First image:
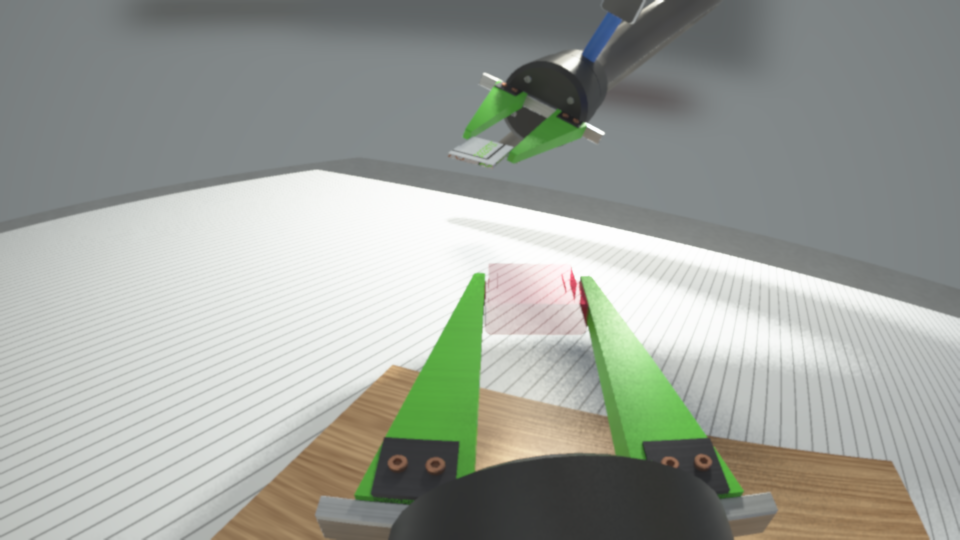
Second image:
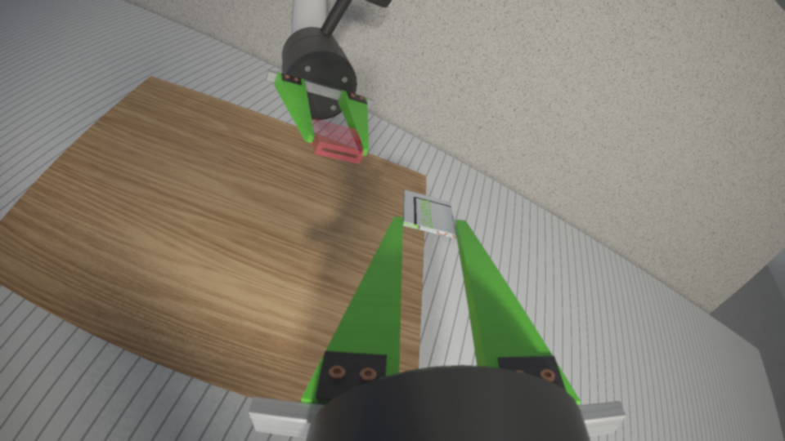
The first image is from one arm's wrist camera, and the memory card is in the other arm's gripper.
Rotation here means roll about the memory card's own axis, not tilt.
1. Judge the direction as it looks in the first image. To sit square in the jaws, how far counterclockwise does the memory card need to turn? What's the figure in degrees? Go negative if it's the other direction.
-13.2
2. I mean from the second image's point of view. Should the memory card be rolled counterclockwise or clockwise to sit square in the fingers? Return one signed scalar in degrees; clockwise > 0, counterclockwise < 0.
-13.2
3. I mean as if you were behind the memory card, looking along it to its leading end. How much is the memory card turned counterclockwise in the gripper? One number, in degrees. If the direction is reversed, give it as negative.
-13.2
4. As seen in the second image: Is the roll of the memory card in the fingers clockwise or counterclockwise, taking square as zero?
clockwise
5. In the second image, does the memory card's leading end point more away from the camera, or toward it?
away
